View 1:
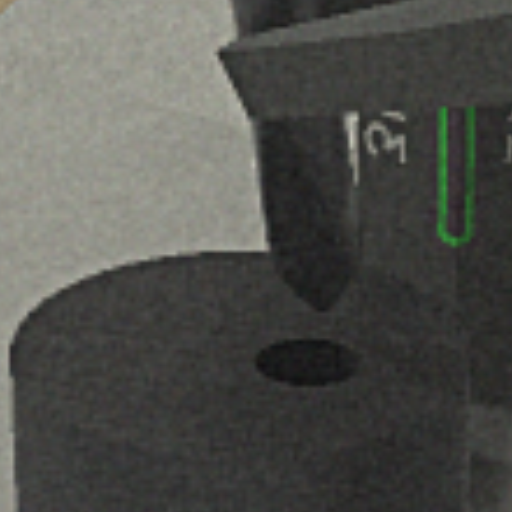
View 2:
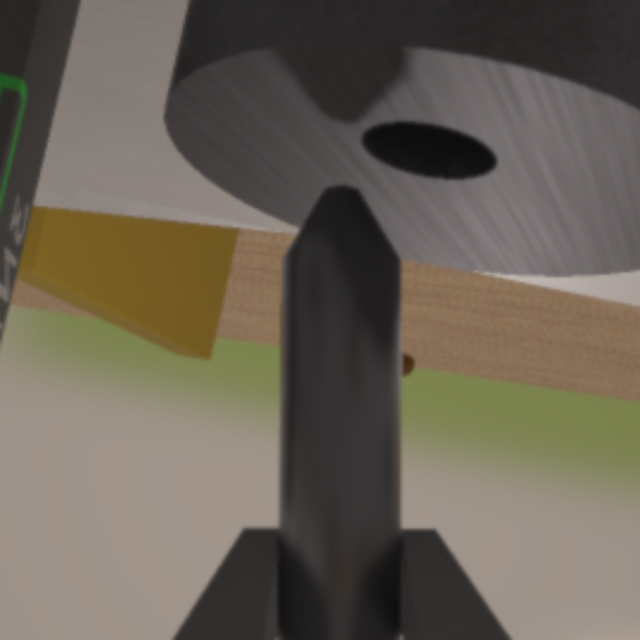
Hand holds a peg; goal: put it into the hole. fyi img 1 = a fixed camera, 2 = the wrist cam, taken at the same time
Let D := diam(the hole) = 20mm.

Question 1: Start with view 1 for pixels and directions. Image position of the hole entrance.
(307, 362)
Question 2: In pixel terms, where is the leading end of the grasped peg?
(323, 303)
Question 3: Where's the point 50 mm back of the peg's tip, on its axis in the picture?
(291, 81)
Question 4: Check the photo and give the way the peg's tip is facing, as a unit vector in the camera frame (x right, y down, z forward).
[0.19, 0.83, 0.53]
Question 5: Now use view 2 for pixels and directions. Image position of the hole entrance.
(428, 152)
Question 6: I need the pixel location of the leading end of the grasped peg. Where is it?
(341, 191)
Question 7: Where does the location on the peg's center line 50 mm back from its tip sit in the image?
(339, 528)
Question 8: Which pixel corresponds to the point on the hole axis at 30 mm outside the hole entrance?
(386, 354)
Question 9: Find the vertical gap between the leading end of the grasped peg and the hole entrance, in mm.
6.6 mm
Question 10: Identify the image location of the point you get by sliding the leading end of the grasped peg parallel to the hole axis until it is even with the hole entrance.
(350, 149)
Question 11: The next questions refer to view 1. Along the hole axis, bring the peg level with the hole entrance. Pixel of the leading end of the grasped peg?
(322, 333)
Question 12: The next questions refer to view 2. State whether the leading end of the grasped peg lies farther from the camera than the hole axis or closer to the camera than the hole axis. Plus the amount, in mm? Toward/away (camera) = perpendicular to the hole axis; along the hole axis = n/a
farther, 4.9 mm
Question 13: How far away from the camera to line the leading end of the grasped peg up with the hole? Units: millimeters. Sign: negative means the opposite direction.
-4.9
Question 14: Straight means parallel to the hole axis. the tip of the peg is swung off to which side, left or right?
left
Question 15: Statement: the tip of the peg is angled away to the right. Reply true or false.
false
